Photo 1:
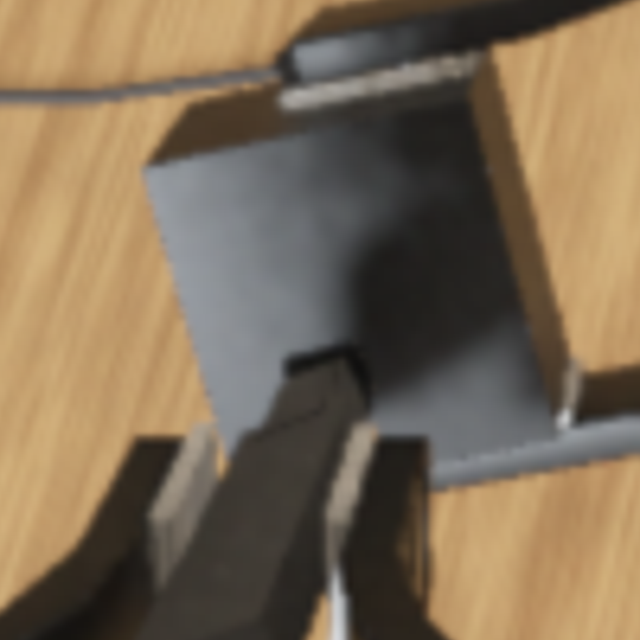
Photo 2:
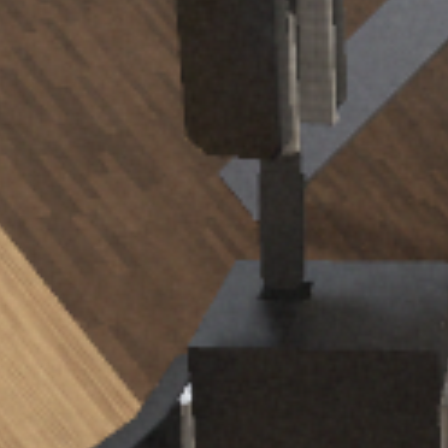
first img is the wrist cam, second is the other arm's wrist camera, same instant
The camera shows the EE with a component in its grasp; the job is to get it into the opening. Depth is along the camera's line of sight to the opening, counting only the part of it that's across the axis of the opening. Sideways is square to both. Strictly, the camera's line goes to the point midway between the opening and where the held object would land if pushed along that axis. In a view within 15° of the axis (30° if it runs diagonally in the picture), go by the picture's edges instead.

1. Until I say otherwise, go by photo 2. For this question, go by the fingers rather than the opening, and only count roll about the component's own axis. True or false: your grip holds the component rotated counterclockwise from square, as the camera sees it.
True
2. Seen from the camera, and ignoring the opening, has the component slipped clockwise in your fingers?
No
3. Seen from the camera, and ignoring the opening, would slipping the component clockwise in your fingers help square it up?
Yes
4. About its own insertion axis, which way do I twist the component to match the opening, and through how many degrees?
Clockwise, through 10 degrees.
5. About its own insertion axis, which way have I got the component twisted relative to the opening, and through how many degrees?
Counterclockwise, through 10 degrees.
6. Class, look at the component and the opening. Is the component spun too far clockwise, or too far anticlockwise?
anticlockwise
